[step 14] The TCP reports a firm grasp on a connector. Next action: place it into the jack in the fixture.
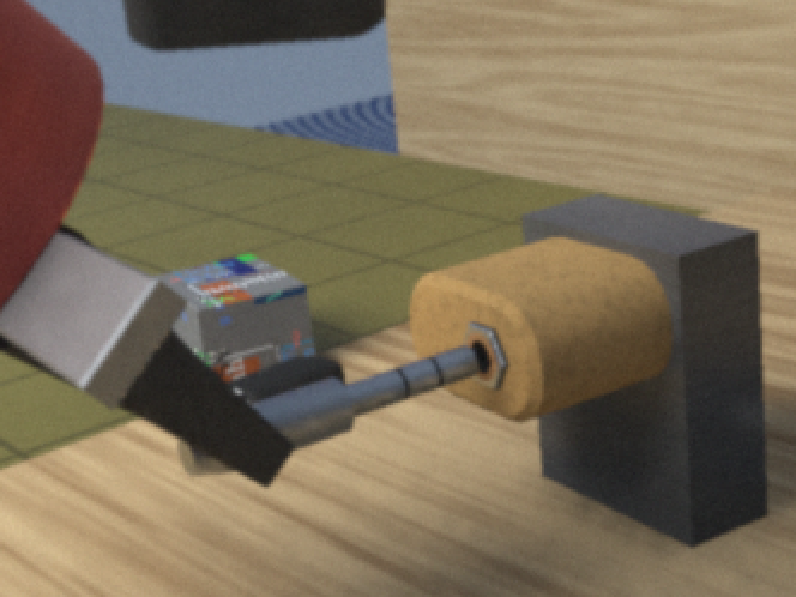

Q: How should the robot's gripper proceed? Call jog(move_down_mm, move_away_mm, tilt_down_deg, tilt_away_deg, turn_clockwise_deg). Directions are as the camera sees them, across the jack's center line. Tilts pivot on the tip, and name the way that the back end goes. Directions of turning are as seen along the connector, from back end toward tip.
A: jog(0.1, 0.1, -1, -1, 0)

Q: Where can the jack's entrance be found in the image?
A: [480, 357]

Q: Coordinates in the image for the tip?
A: [472, 359]

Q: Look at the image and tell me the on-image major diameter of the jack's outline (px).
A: 35 px

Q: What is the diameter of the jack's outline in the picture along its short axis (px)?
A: 19 px

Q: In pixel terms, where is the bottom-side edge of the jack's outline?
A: [486, 373]

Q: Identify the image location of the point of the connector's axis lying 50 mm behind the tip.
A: [243, 437]

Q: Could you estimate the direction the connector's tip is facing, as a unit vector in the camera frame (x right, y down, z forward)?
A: [0.86, -0.25, 0.44]

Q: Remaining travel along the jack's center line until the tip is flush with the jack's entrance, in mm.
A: 2.1 mm

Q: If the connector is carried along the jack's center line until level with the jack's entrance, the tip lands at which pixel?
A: [481, 356]
